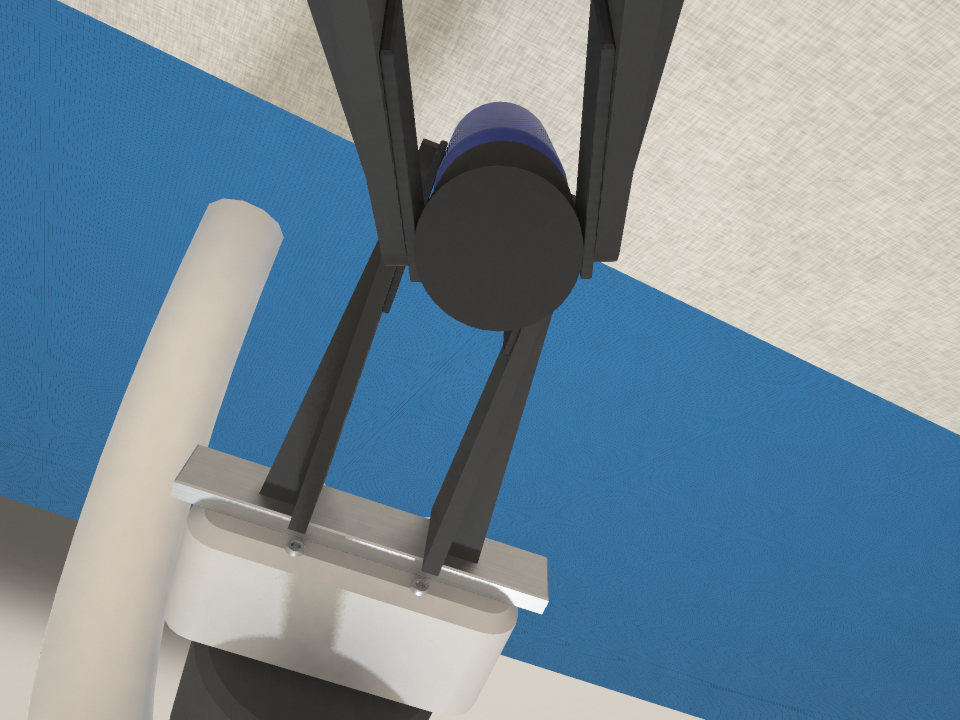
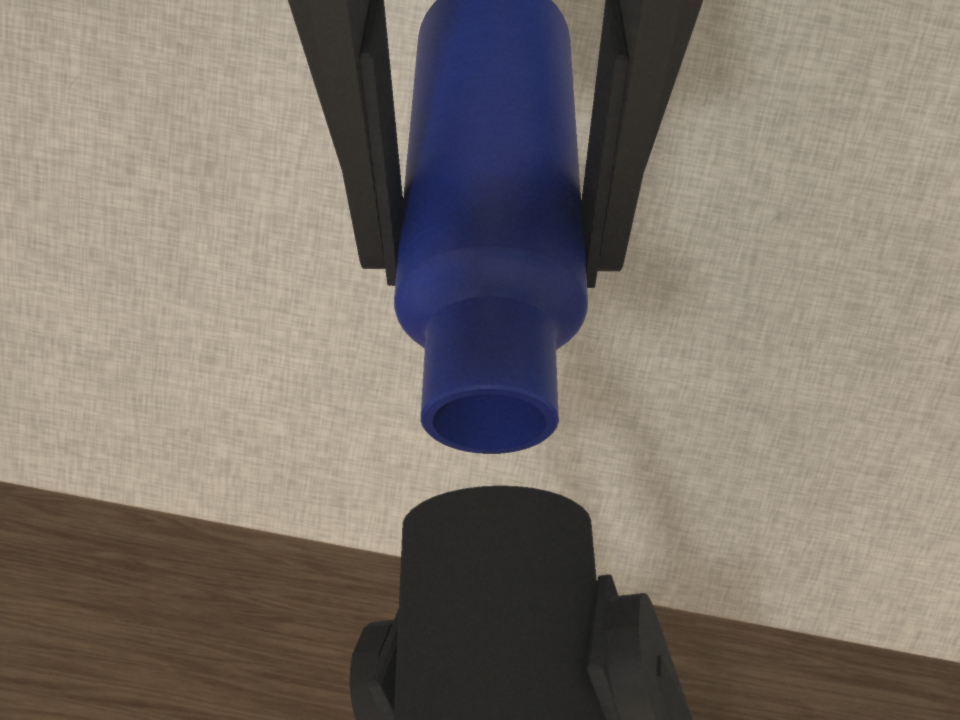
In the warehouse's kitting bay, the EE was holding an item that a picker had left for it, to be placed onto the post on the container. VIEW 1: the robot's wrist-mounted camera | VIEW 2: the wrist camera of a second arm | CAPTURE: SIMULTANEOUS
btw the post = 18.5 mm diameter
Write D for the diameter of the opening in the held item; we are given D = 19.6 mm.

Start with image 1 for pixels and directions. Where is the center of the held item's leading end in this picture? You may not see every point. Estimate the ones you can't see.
[502, 212]
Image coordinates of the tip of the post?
[501, 215]
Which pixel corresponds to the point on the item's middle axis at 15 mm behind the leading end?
[500, 232]
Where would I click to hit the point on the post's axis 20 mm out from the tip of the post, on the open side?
[502, 241]
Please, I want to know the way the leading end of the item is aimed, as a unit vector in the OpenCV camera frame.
[0.05, -0.37, 0.93]
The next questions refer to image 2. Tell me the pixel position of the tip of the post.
[489, 423]
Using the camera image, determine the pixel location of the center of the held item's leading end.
[496, 525]
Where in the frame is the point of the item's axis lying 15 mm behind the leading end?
[499, 645]
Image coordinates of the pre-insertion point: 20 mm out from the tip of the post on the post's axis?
[487, 570]
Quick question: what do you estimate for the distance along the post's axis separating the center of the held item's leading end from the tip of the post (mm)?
13
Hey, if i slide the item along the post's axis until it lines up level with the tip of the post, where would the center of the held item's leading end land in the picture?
[497, 434]
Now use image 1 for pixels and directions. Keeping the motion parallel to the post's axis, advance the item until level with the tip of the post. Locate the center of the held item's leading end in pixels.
[502, 197]
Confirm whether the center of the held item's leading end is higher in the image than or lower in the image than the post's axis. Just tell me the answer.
Higher
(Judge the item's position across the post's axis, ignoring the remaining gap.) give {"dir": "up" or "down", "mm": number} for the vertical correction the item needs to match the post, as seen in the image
{"dir": "down", "mm": 3}
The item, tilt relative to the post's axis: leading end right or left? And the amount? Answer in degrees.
2° right
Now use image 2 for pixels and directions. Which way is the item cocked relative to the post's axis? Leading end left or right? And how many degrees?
2° left
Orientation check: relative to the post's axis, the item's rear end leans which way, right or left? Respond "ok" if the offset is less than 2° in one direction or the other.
ok
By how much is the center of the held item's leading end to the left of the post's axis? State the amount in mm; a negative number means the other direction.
-1
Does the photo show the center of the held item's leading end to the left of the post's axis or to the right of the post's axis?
Right
